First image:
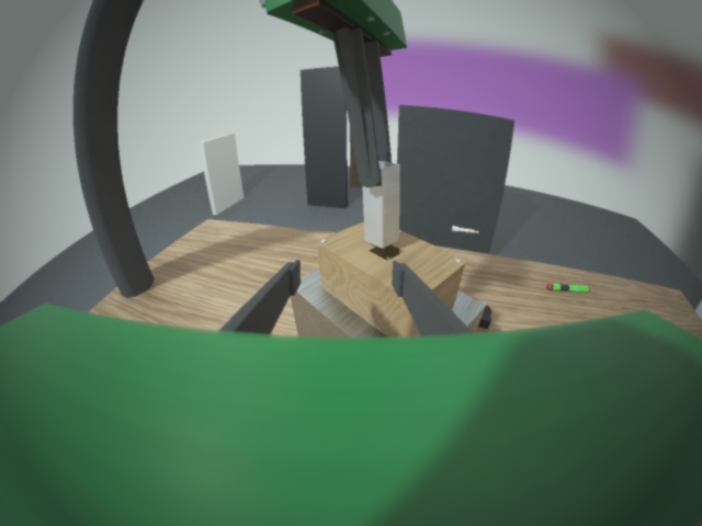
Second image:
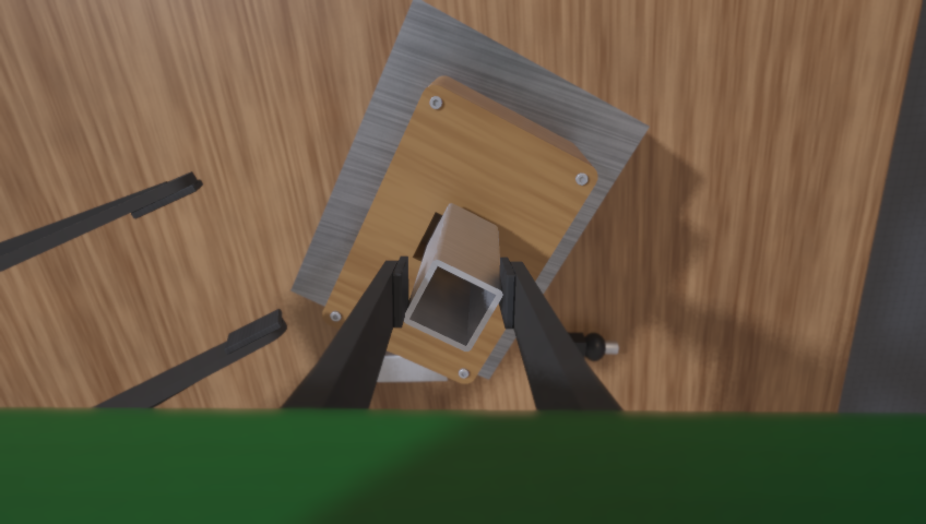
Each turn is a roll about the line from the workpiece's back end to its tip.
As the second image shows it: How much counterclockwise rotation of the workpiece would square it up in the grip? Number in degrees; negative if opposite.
26
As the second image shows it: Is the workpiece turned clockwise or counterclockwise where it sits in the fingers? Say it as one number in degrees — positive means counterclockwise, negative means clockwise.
-26
